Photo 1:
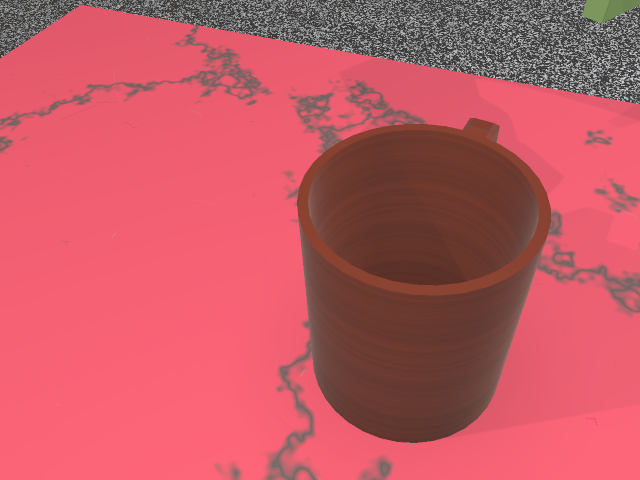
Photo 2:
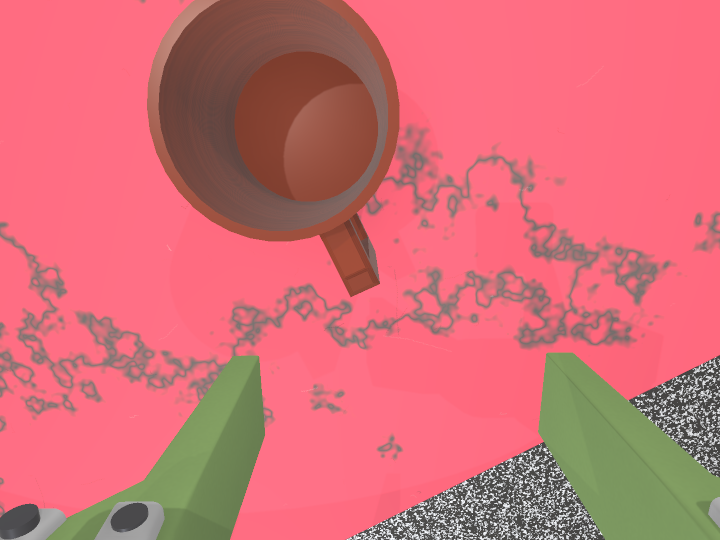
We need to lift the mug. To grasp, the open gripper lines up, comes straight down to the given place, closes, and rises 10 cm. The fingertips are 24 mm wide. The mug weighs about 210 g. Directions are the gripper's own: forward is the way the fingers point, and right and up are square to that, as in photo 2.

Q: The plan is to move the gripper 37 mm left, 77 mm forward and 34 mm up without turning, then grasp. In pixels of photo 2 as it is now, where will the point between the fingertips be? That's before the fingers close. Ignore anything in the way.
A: (295, 221)

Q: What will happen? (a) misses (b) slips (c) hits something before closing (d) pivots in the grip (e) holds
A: e

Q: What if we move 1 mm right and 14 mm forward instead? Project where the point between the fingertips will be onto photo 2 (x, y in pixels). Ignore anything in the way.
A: (401, 370)

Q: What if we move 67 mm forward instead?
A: (387, 308)
